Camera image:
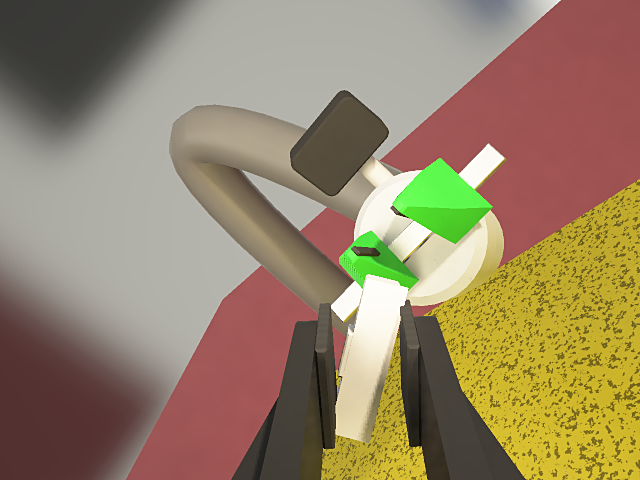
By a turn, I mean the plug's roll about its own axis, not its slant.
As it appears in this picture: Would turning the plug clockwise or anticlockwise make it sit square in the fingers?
anticlockwise
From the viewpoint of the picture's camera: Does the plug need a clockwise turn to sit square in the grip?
no
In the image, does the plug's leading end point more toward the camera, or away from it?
away
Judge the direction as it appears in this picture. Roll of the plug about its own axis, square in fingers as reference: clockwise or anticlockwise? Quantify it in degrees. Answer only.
clockwise, 16.7 degrees
